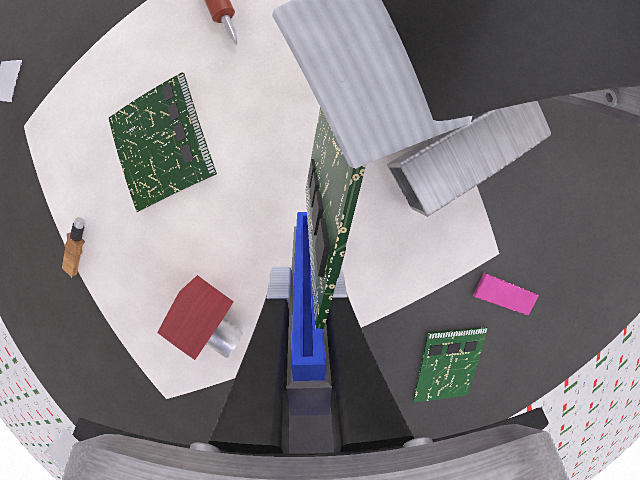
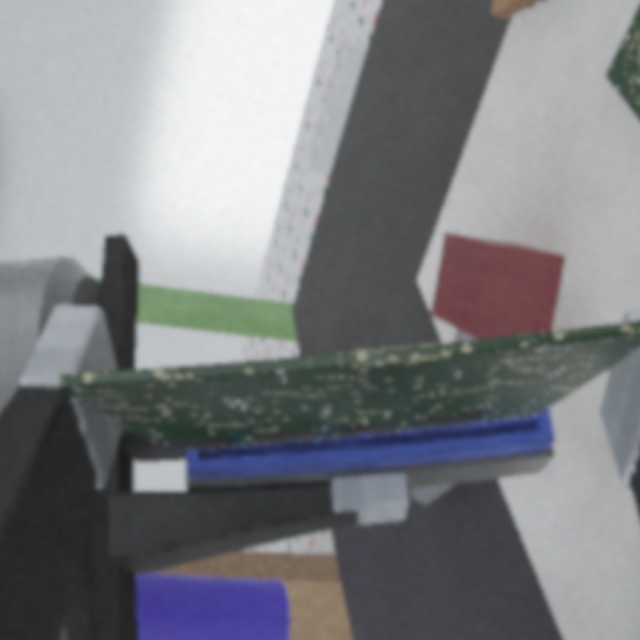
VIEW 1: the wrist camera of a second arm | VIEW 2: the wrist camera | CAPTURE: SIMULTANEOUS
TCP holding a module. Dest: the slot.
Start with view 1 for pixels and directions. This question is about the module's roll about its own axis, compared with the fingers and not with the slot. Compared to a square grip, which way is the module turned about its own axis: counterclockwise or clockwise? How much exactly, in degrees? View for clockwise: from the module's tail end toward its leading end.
Counterclockwise, 6°

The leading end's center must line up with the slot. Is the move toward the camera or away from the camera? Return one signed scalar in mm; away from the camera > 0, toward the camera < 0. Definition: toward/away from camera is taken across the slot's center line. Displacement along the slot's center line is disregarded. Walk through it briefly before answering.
View 1: leading end at (311, 235), slot at (306, 263)
View 2: leading end at (355, 432), slot at (371, 441)
Let g be the gap along the axis, d the offset away from view 1's camera, and s the offset to the right in view 1
s ≈ 1.5 mm
In view 1 it looks 7.6 mm out along the axis: 0.82 g + 0.58 d - 0.01 s = 7.6
In view 2 it looks -3.1 mm across the axis (right is positive): 0.98 d + 0.18 s = -3.1
Solving: g = 11.7 mm, d = -3.4 mm
So: 3.4

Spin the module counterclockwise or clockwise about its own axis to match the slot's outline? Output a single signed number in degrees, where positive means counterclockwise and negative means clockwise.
-1

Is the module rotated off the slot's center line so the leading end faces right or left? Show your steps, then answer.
Leading end at (311, 235)
20 mm back along its center line: (324, 167)
If it were straight, that would be at (311, 166)
The difference has a component of 12.9 px right
At about 4.02 px/mm, that's 12.9 / 4.02 = 3.2 mm
Its tail end leans asin(3.2 / 20) = 9° that way, so its leading end points left
So: Left
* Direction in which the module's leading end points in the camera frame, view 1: [-0.18, 0.86, 0.48]
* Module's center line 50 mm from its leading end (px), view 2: (365, 379)
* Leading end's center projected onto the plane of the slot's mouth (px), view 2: (354, 449)
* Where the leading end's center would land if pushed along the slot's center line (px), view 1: (311, 270)

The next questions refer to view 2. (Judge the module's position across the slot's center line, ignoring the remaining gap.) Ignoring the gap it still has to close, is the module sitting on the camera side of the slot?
Yes

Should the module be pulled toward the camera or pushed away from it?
pushed
